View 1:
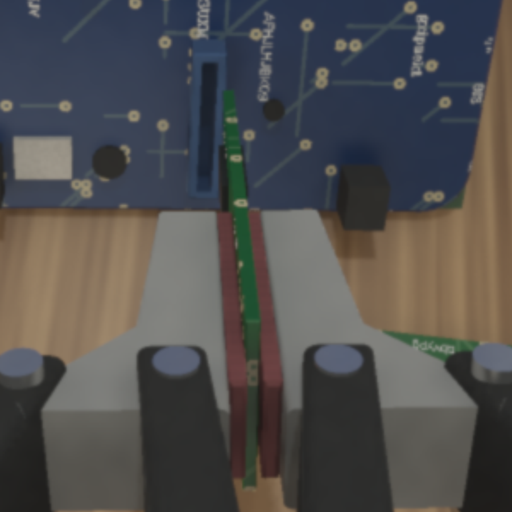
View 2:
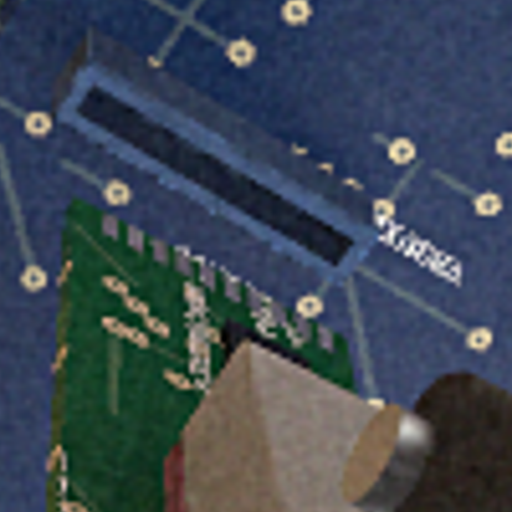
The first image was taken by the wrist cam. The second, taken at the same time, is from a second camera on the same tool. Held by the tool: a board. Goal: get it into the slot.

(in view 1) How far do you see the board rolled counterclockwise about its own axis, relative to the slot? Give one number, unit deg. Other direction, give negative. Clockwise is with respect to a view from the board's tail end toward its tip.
3

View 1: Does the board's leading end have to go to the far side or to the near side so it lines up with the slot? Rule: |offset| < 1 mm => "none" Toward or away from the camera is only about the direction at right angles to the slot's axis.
none

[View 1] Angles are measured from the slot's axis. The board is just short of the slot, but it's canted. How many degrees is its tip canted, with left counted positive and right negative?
-2°

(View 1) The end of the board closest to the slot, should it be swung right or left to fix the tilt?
It should be swung left.

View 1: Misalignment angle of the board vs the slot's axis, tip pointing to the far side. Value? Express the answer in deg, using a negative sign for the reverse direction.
1
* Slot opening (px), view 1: (207, 129)
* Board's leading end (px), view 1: (227, 156)
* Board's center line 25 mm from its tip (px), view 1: (235, 235)
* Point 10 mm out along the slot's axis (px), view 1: (210, 155)
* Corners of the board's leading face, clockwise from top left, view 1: (223, 89), (233, 89), (232, 219), (222, 219)
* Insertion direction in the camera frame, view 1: [-0.03, -0.48, 0.88]
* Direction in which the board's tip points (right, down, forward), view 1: [0.01, -0.48, 0.88]
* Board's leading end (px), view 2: (207, 275)
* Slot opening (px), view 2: (217, 177)
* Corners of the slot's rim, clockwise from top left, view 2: (93, 84), (355, 240), (335, 267), (74, 112)
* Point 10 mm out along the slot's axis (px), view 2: (218, 233)
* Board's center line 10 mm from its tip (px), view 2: (211, 336)
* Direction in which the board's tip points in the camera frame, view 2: [0.01, -0.48, 0.88]
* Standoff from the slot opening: 12 mm
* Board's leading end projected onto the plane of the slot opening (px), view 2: (205, 207)
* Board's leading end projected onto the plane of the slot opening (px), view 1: (222, 126)

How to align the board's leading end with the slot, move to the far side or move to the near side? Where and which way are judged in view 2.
Near side

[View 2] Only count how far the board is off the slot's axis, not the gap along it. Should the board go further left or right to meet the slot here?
right

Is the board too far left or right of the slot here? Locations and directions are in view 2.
left

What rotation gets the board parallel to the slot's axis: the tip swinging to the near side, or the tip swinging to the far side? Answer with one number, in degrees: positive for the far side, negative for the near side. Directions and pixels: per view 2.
-1
